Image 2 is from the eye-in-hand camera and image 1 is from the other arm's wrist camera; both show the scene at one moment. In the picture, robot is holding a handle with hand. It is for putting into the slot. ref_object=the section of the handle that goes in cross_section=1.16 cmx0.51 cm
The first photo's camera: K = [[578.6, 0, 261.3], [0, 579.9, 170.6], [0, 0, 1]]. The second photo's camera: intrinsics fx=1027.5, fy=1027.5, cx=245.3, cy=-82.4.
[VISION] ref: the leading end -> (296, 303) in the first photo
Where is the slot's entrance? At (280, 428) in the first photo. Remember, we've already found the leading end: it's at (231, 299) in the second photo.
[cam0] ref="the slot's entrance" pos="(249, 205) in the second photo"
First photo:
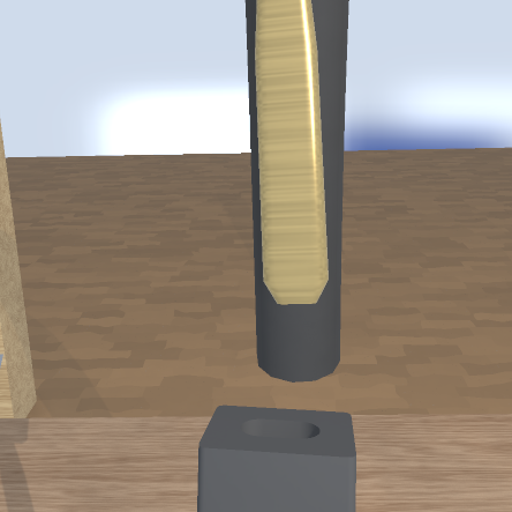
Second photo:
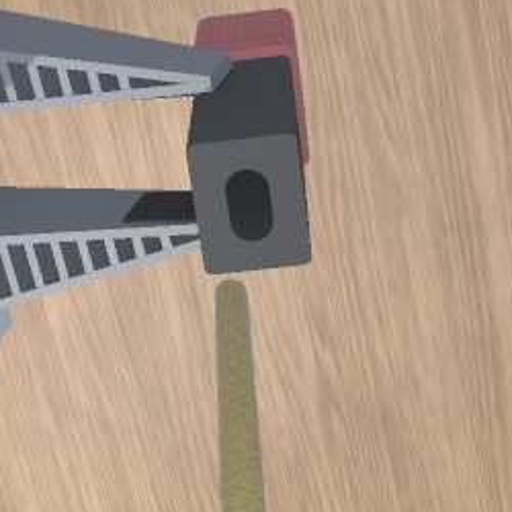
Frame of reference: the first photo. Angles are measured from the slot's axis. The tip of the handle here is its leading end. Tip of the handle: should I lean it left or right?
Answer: Left.

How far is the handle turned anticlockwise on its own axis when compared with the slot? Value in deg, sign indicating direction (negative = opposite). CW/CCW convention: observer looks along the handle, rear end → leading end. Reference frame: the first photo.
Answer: -4

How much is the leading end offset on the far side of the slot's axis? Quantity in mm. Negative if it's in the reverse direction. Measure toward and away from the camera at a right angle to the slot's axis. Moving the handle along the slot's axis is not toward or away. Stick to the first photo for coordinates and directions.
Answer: -3.2

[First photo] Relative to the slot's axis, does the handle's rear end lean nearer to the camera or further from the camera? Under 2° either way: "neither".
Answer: further

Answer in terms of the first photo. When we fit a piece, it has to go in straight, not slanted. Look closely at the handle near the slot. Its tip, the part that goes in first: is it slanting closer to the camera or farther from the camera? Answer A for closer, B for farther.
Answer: A

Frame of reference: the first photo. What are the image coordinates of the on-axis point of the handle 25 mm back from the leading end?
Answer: (290, 161)

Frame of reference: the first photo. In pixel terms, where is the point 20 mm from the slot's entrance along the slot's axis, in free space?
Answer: (282, 316)

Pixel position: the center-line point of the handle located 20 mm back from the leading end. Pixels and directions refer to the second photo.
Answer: (236, 378)

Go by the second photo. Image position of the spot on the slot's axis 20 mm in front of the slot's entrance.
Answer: (248, 271)

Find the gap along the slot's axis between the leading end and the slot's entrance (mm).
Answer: 23.0 mm

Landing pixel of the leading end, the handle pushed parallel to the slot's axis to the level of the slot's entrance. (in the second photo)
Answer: (234, 221)

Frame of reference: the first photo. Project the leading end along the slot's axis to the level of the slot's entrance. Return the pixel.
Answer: (294, 436)
